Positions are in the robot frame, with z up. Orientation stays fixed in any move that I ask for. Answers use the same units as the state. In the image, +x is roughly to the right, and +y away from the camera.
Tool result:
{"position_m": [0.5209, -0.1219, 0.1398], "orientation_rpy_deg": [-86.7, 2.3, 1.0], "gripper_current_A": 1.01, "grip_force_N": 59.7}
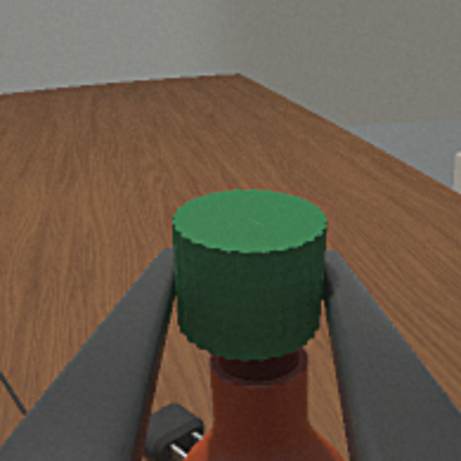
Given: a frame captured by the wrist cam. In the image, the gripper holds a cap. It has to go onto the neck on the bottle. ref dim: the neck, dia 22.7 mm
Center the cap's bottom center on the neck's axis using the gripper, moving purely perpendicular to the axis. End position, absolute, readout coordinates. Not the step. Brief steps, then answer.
Now at [0.5209, -0.1219, 0.1398]
Move by [0.0017, 0.0038, 0.0000]
x: 0.5209 + 0.0017 = 0.5226
y: -0.1219 + 0.0038 = -0.1181
z: 0.1398 + 0.0000 = 0.1398
Final answer: [0.5226, -0.1181, 0.1398]
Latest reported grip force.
59.7 N
